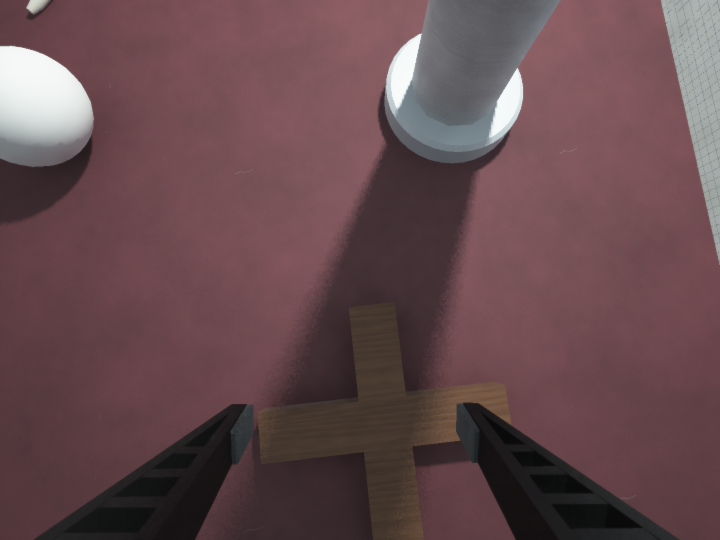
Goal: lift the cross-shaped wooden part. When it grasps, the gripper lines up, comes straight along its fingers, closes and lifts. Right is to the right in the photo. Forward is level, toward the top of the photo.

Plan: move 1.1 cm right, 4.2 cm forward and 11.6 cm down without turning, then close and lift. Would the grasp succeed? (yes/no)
yes
